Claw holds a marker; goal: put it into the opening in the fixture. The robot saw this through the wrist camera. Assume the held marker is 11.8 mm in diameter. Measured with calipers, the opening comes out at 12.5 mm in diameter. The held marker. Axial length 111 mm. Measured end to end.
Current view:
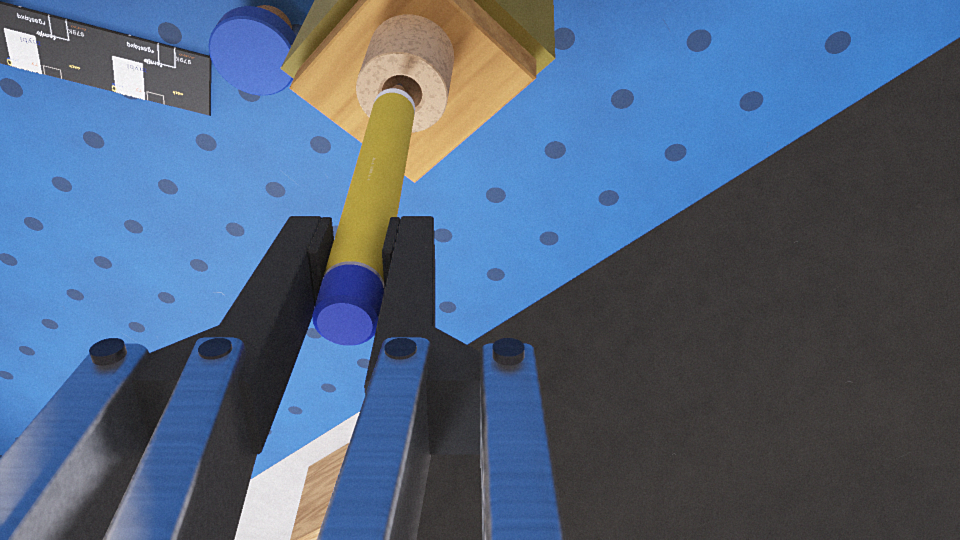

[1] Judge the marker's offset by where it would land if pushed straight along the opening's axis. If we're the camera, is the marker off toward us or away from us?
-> toward us

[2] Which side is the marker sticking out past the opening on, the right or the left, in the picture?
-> left

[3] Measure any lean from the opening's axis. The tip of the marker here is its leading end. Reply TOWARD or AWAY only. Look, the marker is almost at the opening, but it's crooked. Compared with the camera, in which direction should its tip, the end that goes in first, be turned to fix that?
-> TOWARD

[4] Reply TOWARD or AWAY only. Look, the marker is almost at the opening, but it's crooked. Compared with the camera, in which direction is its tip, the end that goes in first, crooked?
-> AWAY
